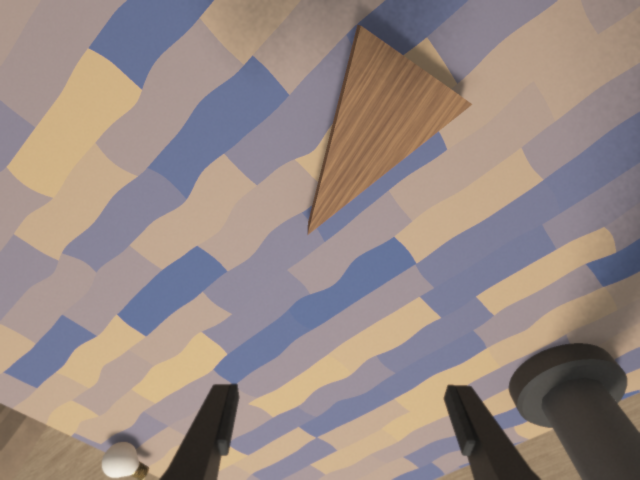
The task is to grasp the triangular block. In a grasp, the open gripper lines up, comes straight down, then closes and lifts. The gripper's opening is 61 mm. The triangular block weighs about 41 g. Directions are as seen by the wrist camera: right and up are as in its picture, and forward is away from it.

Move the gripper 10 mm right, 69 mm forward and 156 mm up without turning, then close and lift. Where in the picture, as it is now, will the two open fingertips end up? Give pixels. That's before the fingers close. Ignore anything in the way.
(291, 5) and (418, 8)

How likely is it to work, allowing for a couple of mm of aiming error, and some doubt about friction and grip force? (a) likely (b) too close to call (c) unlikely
c

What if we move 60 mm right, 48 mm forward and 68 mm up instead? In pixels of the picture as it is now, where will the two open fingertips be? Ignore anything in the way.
(405, 183) and (548, 185)

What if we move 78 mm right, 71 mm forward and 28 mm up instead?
(432, 273) and (556, 274)

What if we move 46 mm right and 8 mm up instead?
(395, 363) and (599, 365)

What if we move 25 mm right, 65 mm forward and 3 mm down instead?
(322, 340) and (453, 341)
